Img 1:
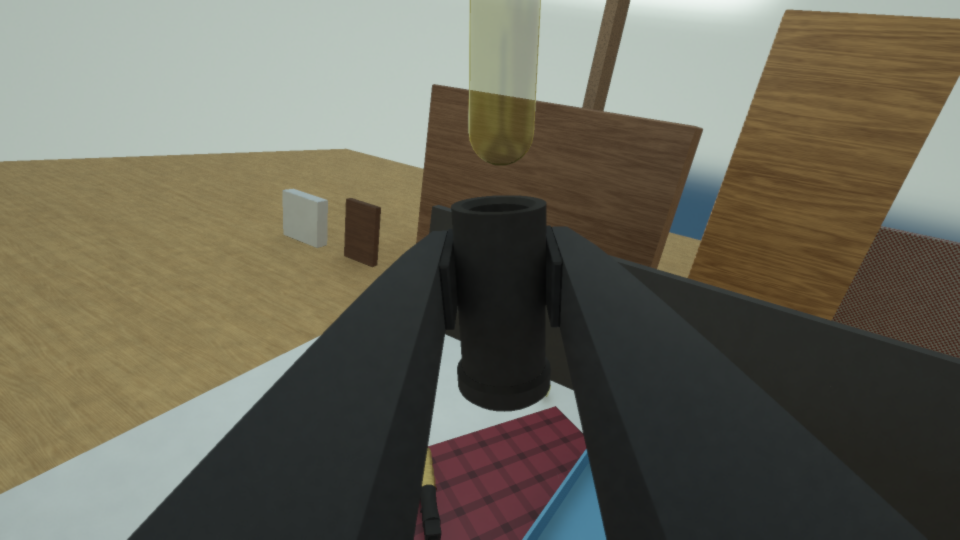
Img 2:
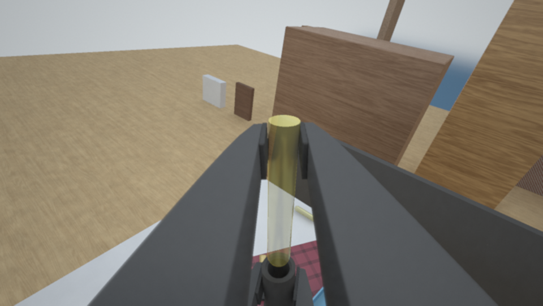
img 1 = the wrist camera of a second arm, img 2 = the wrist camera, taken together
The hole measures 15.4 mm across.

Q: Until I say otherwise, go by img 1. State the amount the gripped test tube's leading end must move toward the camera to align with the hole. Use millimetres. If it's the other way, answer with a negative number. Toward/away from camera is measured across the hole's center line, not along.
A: -3.2

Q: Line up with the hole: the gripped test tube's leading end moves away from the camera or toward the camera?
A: away

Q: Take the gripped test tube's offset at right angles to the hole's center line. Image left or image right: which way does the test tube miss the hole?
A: Image right

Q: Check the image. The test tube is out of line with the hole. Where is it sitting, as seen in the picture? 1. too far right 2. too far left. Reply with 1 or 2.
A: 1

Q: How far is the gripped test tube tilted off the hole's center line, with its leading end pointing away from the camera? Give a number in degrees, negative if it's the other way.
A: -1.0

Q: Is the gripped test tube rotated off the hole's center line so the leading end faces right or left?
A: left

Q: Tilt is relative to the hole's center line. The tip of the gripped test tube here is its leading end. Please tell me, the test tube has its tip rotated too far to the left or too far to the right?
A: Too far to the left.
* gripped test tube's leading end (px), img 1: (500, 165)
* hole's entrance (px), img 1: (498, 203)
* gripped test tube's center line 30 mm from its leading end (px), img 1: (504, 17)
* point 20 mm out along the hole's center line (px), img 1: (495, 117)
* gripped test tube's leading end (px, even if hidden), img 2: (278, 261)
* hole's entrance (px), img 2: (278, 266)
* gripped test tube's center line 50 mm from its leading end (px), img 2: (280, 201)
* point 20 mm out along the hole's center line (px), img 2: (277, 246)
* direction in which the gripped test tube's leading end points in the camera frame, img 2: [-0.02, 0.88, 0.48]
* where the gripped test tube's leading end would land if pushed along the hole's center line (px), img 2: (278, 271)
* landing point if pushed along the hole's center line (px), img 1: (501, 206)
